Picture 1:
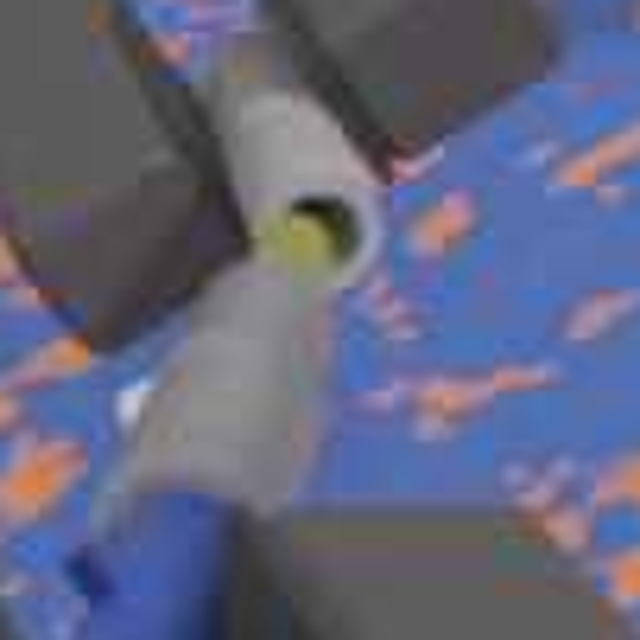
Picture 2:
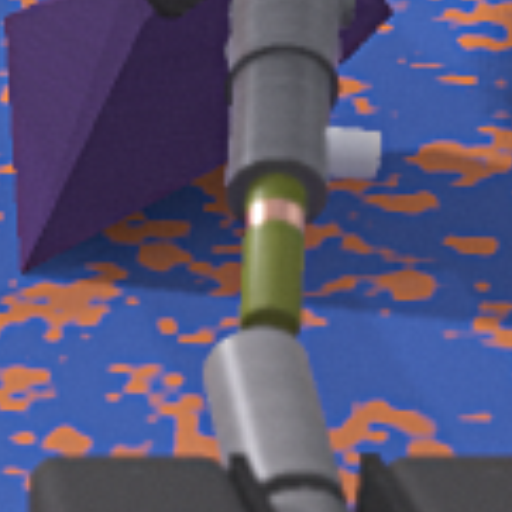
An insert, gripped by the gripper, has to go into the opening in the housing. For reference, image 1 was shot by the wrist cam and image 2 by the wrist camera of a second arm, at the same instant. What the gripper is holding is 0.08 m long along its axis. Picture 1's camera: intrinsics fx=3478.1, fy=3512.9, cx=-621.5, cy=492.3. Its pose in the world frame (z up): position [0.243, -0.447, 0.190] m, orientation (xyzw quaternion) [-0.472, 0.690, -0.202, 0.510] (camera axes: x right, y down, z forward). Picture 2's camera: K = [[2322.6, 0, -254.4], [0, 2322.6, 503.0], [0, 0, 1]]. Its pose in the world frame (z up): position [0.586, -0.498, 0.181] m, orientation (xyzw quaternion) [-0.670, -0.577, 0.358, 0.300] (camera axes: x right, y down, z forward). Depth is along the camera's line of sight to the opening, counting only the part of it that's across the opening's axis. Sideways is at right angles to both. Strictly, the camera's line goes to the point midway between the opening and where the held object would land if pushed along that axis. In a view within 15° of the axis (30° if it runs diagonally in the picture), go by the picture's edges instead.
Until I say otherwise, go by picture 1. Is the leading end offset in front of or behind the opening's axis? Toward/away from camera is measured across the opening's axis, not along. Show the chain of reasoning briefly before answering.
Picture 1: leading end at (293, 249), opening at (318, 235)
Picture 2: leading end at (269, 327), opening at (255, 368)
Let g be the gap along the axis, d the offset away from picture 1's camera, and s the offset to the right in picture 1
s ≈ -1.7 mm
In picture 1 it looks 0.2 mm out along the axis: 0.33 g + 0.94 d + 0.01 s = 0.2
In picture 2 it looks 2.7 mm out along the axis: 0.66 g - 0.75 d + 0.08 s = 2.7
Solving: g = 3.3 mm, d = -0.9 mm
Final answer: in front

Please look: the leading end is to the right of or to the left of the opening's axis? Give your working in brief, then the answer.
Leading end at (293, 249), opening at (318, 235)
Gap along the axis ≈ 3.3 mm
Pushed straight in, it lands at (286, 232)
Its miss has a component of 28.3 px to the left
Scale that way ≈ 16.73 px/mm
Offset = 28.3 / 16.73 = 1.7 mm
Final answer: left

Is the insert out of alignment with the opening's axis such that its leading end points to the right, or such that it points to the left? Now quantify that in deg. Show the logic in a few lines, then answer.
Leading end at (293, 249)
50 mm back along its center line: (180, 557)
If it were straight, that would be at (417, 576)
The difference has a component of 213.1 px to the left
At about 21.28 px/mm, that's 213.1 / 21.28 = 10.0 mm
Its back end leans asin(10.0 / 50) = 12° that way, so its leading end points to the right
Final answer: 12° right
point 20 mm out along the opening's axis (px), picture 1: (362, 344)
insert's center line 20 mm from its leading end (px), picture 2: (278, 150)
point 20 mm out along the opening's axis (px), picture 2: (215, 210)
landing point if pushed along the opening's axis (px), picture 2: (277, 355)

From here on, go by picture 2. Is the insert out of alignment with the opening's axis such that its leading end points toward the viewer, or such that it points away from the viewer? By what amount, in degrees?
4° away

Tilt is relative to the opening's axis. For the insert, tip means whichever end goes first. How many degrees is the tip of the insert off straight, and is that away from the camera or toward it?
4°, away from the camera
